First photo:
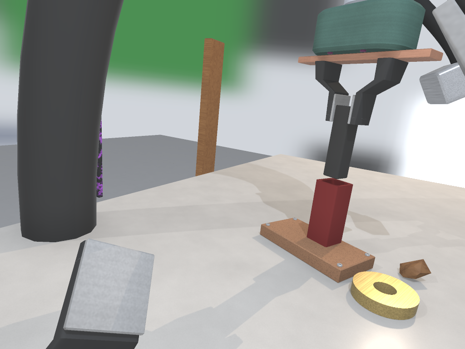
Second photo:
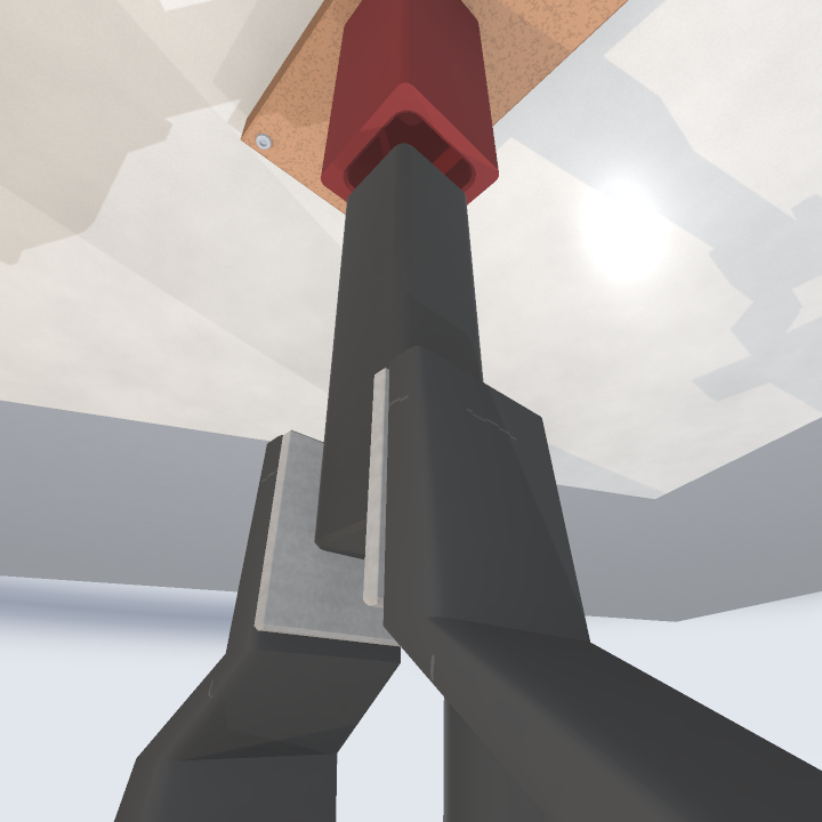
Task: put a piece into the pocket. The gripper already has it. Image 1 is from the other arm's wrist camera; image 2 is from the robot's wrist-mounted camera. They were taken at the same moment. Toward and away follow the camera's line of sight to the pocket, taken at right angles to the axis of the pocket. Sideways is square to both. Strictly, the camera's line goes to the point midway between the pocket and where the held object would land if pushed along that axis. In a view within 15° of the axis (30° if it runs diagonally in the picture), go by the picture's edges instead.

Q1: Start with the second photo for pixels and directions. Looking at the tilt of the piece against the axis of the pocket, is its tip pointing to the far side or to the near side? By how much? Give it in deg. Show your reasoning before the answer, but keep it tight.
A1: If it were straight, the piece would be seen about 36° from end-on
It's seen about 36° from end-on
Its back end leans 36 - 36 = 0°
=> 0°

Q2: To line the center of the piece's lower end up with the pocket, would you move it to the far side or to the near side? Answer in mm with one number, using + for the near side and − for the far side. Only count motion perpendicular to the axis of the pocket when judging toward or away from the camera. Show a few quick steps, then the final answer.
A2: The second photo: tip at (406, 198), pocket at (409, 177)
The first photo: tip at (334, 176), pocket at (334, 181)
Let g be the gap along the axis, d the offset away from the second photo's camera, and s the offset to the right in the second photo
s ≈ -0.6 mm
In the second photo it looks 3.8 mm out along the axis: 0.57 g + 0.82 d = 3.8
In the first photo it looks 5.7 mm out along the axis: 0.98 g - 0.03 d - 0.22 s = 5.7
Solving: g = 5.7 mm, d = 0.7 mm
=> 0.7

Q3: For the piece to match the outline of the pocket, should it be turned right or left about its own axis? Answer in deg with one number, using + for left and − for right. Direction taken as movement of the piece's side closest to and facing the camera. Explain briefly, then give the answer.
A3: Across its tip, its midline runs from (373, 172) to (436, 222)
Matched to the pocket, that would run from (373, 172) to (436, 222)
So it's rolled about 0°
=> 0

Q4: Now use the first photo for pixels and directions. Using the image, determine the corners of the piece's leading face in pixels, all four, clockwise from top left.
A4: (323, 174), (333, 173), (346, 178), (336, 179)

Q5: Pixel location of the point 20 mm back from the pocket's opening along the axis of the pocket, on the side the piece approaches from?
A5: (338, 162)

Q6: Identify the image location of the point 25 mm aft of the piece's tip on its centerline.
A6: (339, 152)

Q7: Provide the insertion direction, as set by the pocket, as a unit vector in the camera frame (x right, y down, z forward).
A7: [-0.10, 0.96, 0.26]

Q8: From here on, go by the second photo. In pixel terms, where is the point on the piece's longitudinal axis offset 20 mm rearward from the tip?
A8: (406, 269)

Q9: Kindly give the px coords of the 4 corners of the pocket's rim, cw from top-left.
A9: (406, 106), (479, 175), (412, 234), (340, 179)

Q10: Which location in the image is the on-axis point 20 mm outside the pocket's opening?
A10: (408, 245)

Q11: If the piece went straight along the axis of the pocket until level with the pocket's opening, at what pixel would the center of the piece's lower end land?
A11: (406, 180)

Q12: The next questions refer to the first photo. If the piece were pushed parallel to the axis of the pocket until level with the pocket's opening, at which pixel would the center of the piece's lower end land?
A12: (333, 181)
